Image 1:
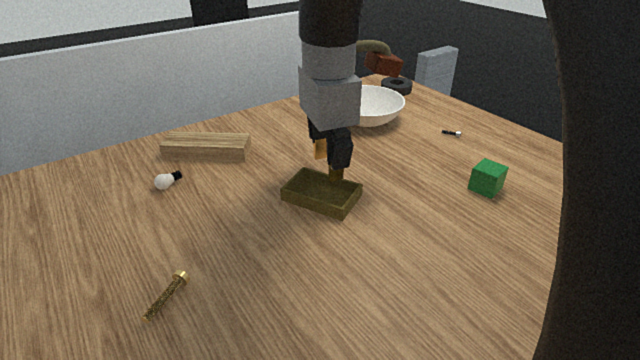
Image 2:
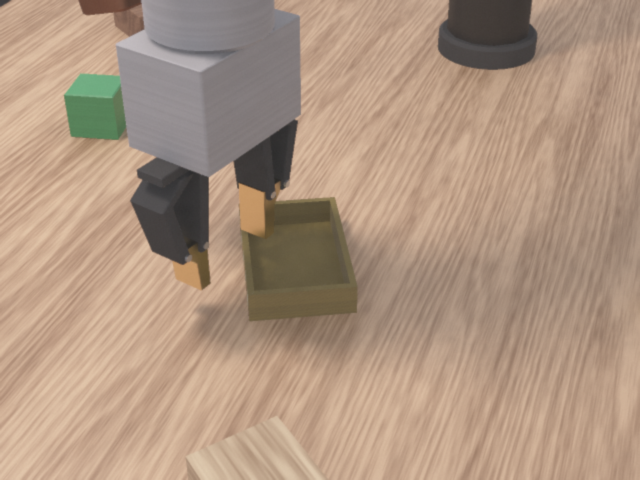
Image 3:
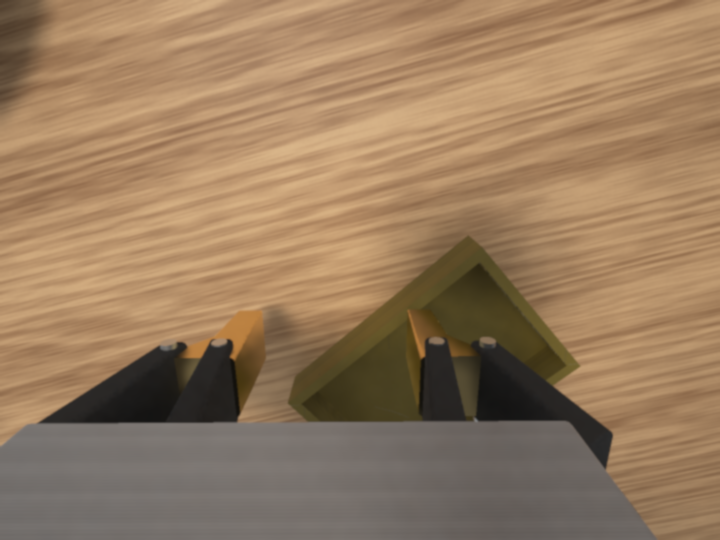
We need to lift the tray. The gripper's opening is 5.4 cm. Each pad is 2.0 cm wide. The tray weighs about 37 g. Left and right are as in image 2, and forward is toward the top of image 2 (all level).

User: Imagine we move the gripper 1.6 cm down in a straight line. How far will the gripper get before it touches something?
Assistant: About 0.4 cm
